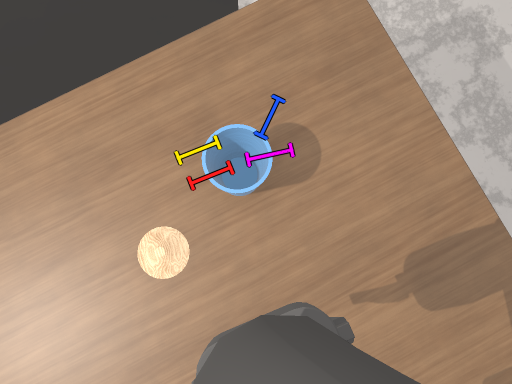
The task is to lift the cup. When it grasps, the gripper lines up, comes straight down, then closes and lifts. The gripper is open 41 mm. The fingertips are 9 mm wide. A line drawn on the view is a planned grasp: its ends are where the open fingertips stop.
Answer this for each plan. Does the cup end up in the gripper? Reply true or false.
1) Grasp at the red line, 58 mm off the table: true
